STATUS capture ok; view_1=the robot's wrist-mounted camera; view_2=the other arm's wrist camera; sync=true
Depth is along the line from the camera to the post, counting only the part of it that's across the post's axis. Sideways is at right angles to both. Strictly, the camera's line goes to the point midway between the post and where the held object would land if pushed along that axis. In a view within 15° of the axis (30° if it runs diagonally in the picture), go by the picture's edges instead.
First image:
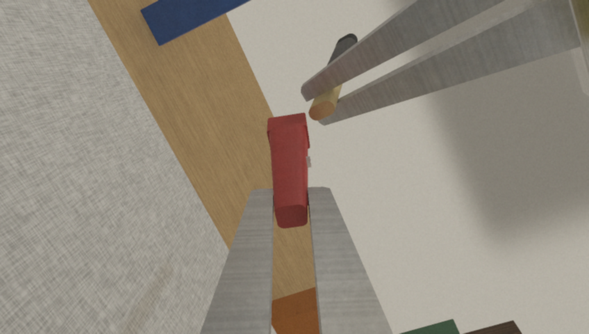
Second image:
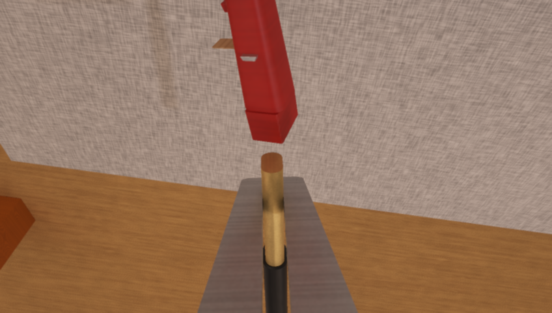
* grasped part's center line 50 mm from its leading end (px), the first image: x=290, y=192
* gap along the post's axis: 0.51 cm
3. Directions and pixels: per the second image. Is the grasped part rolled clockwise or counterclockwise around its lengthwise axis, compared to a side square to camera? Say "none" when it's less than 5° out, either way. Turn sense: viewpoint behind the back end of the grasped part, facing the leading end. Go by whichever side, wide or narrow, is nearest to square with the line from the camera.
clockwise
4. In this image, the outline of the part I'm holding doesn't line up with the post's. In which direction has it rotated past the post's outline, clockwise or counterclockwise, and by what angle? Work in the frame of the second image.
Clockwise, 23°.
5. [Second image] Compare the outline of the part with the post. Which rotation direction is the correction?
Counterclockwise
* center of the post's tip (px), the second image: x=271, y=162
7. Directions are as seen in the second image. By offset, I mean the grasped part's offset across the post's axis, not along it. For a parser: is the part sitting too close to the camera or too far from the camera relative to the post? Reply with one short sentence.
It is too far from the camera.
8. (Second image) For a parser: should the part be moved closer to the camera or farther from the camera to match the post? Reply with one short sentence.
It should be moved closer to the camera.
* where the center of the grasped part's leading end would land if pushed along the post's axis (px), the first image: x=290, y=121
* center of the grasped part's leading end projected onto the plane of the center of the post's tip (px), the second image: x=276, y=139
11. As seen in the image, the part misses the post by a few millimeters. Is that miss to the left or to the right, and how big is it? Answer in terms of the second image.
To the right, 1.8 mm
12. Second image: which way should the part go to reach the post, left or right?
left
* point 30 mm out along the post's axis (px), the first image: x=309, y=142
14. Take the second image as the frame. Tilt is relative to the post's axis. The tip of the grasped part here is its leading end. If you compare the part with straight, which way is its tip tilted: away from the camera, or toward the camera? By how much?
Away from the camera, 12 degrees
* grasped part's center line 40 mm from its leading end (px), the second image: x=254, y=18
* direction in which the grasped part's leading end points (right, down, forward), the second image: [0.16, 0.72, 0.67]
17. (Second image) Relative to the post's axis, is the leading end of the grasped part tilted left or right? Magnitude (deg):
right, 8°
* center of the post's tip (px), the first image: x=321, y=110
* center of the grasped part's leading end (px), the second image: x=275, y=126
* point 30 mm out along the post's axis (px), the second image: x=269, y=74
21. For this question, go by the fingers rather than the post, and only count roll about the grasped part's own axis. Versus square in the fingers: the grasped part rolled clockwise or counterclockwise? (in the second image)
counterclockwise
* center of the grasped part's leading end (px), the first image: x=288, y=126
